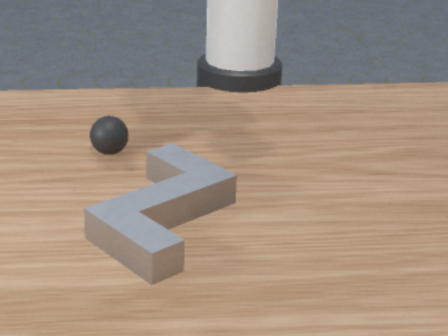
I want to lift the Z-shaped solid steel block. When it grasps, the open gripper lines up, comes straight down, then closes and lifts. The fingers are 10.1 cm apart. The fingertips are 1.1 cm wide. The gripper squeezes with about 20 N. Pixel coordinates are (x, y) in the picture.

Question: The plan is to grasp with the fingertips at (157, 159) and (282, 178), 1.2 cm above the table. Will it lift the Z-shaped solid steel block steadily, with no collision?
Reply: No.
